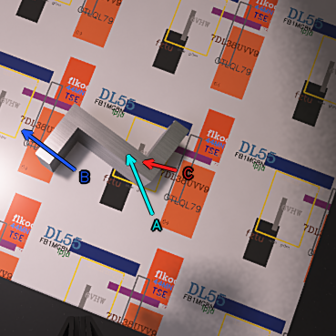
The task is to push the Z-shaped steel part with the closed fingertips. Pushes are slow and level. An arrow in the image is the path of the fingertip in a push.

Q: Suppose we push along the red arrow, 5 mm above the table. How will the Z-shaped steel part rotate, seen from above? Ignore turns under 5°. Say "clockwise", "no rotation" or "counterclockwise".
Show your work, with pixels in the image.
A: The push goes from (175, 170) to (144, 162).
In the image, it goes mostly left.
The center of mass is at (109, 148). Projected to the push's height, it's at (107, 152).
The push's line passes through the center of mass.
Pushing left, through the center of mass, slides it with almost no turn.
Answer: no rotation
